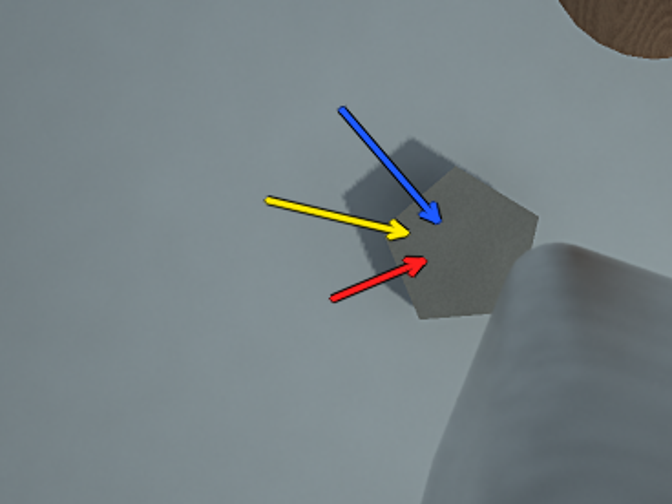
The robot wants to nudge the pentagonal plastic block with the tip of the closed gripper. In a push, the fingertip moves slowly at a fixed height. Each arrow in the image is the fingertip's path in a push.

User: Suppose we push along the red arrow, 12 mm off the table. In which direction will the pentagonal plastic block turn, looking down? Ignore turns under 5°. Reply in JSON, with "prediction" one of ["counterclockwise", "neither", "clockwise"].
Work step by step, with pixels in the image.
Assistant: The push goes from [333, 298] to [422, 261].
In the image, it goes mostly right.
The center of mass is at [459, 247].
The push's line passes through the center of mass.
Pushing right, through the center of mass, slides it with almost no turn.
Answer: {"prediction": "neither"}
